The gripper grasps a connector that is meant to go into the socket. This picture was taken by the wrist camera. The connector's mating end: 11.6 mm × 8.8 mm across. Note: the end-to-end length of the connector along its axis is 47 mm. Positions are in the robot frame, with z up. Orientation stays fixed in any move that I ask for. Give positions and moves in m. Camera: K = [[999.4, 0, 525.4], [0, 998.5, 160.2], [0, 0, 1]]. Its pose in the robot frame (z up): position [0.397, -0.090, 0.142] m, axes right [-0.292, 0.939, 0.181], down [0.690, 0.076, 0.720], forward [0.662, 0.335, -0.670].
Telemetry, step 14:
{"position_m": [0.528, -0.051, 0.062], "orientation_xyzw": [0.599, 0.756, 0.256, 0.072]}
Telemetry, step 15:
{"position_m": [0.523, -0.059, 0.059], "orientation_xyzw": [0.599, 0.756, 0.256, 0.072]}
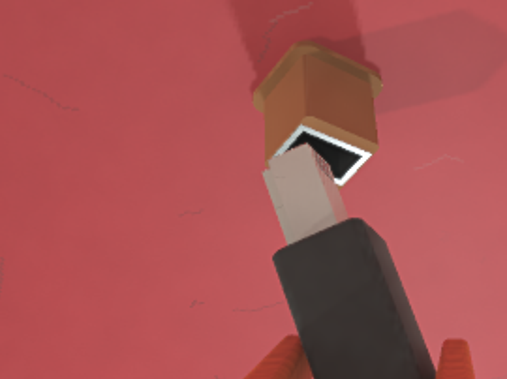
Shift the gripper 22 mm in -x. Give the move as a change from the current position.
[-0.022, 0.000, 0.000]
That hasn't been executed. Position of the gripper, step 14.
[0.528, -0.051, 0.062]
